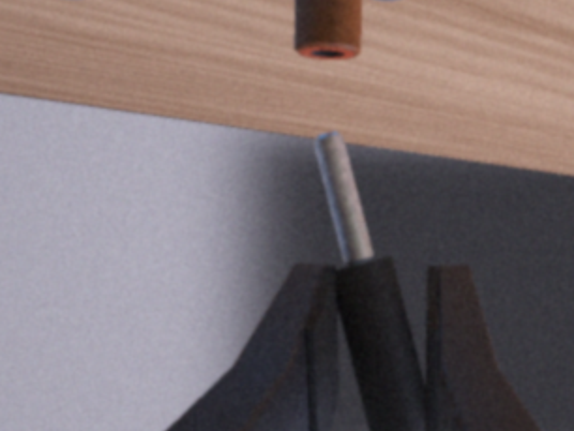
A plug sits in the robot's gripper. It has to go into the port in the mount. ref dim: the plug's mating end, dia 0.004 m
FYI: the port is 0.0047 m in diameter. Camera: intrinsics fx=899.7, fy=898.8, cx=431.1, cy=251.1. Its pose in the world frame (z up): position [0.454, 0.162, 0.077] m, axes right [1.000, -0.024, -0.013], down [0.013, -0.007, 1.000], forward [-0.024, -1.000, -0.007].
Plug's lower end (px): (326, 134)
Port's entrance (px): (327, 53)
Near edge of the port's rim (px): (327, 49)
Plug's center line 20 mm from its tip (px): (363, 278)
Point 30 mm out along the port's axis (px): (324, 276)
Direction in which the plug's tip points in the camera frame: [-0.25, -0.97, 0.00]
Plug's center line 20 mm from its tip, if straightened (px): (324, 282)
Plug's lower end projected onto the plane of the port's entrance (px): (327, 53)
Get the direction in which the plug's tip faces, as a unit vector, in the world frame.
[-0.26, 0.02, -0.97]
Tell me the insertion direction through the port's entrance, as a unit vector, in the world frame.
[0.00, 0.00, -1.00]
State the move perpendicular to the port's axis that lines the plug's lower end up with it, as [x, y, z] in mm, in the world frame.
[0.0, 0.1, 0.0]
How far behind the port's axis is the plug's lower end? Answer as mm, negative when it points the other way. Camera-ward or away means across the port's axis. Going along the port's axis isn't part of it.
0.1
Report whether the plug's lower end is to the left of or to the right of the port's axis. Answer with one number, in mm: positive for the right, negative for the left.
0.0
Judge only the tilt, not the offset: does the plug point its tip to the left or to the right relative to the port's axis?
Left
